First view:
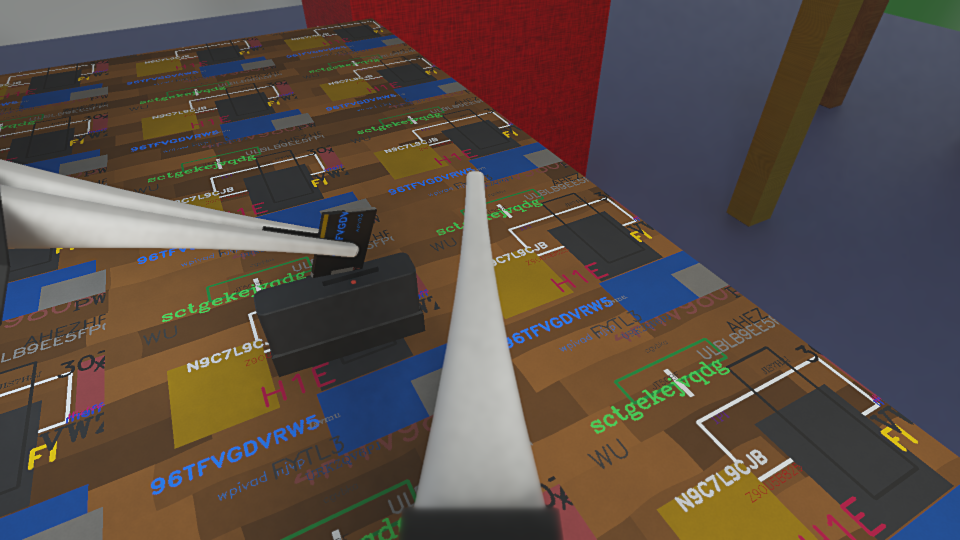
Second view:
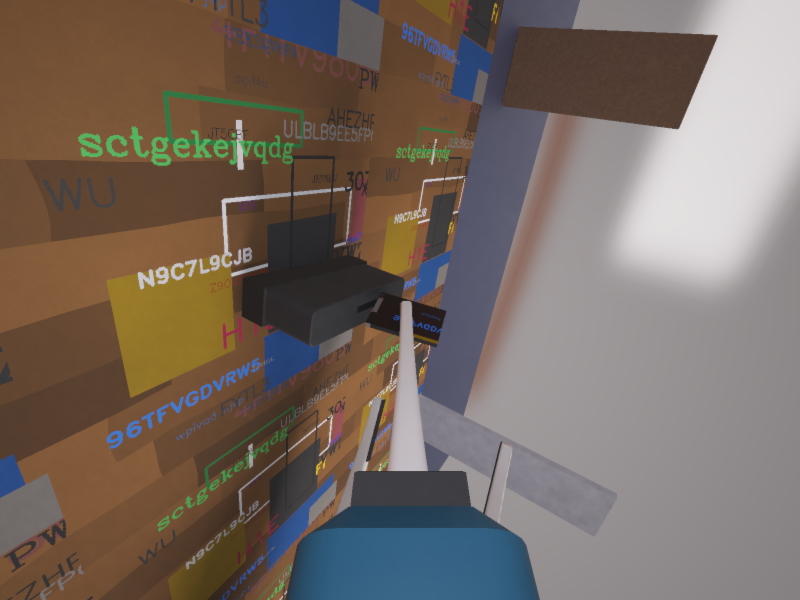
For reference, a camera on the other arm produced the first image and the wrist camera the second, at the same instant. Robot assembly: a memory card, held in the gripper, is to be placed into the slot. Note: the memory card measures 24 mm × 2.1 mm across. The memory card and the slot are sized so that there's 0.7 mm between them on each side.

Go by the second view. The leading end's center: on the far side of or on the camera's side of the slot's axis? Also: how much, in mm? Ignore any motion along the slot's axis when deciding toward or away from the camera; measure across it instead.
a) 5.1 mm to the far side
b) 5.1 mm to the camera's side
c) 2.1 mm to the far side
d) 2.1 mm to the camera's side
b
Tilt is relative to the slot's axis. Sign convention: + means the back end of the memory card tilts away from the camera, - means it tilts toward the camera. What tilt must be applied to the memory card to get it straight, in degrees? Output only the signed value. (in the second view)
-18
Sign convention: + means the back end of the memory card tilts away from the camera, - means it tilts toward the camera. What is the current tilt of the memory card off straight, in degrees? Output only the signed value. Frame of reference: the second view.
+18
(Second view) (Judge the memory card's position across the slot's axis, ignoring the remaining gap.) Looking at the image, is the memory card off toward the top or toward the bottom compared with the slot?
It's off toward the bottom of the image.
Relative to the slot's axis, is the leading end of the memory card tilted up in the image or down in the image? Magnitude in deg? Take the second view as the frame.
6° down
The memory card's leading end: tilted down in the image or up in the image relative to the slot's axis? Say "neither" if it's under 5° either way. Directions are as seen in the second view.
Down
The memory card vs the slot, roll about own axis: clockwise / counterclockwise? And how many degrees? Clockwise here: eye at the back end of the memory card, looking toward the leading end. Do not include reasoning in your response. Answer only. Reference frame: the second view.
15° counterclockwise
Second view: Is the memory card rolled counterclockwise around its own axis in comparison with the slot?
Yes
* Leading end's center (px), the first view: (337, 272)
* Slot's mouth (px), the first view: (351, 276)
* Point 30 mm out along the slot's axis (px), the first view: (339, 220)
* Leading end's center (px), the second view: (373, 308)
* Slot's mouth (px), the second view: (373, 303)
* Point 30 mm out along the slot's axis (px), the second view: (429, 326)
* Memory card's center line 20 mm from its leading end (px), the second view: (416, 320)
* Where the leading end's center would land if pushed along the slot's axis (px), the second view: (366, 305)
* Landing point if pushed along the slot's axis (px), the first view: (338, 278)
